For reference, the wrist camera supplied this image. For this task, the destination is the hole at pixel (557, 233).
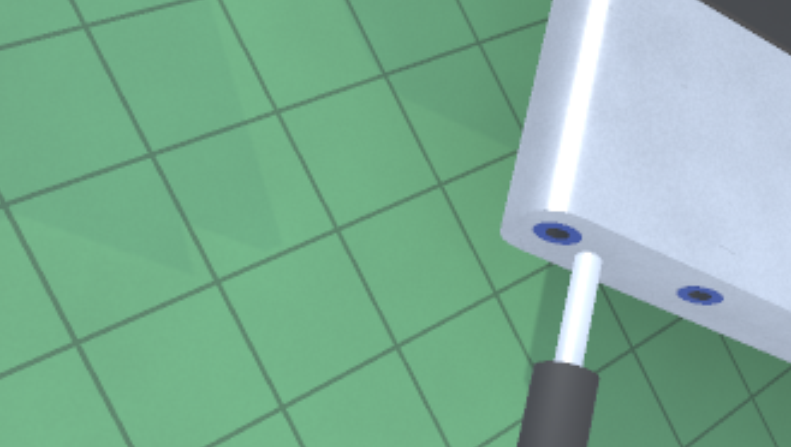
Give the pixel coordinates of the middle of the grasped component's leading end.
(589, 255)
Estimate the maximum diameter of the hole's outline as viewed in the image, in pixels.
25
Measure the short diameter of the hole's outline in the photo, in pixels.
10
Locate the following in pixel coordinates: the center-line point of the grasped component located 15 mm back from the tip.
(570, 352)
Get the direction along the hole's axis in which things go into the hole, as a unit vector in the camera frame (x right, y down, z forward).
[0.19, -0.91, 0.37]
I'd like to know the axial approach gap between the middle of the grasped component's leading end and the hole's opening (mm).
16
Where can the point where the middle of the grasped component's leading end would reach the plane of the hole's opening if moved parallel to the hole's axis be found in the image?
(607, 157)
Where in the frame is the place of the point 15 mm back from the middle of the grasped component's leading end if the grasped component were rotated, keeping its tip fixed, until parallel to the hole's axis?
(571, 352)
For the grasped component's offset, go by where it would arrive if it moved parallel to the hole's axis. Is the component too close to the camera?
Yes.
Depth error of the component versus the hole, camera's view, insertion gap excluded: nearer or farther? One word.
nearer
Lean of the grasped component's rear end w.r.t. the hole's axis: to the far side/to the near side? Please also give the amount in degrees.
0.1° to the near side
